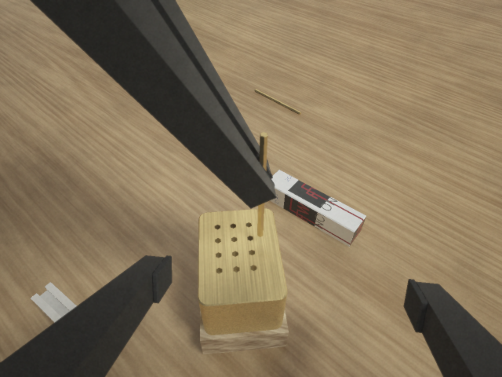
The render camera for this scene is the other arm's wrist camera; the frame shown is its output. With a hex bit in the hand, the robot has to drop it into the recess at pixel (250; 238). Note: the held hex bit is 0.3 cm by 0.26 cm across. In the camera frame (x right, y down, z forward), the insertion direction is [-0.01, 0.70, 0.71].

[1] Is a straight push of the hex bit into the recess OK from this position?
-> No. Move the hex bit 4.7 mm left and 2.4 mm farther from the camera. Then push it straight in.
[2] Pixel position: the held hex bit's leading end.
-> (260, 234)
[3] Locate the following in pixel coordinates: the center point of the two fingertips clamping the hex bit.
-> (261, 186)
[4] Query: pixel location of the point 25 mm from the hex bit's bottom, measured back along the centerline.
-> (261, 198)
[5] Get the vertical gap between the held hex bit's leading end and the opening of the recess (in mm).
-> 6.2
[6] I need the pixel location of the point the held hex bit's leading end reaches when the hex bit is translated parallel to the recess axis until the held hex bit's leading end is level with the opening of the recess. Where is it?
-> (259, 242)
